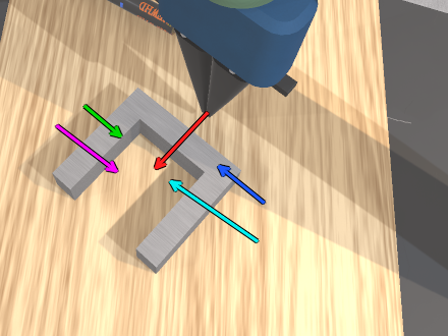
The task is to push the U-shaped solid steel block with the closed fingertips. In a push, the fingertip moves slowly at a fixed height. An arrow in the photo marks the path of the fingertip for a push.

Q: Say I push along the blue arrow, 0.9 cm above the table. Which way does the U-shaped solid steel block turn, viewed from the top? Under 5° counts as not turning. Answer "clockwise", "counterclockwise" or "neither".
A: counterclockwise
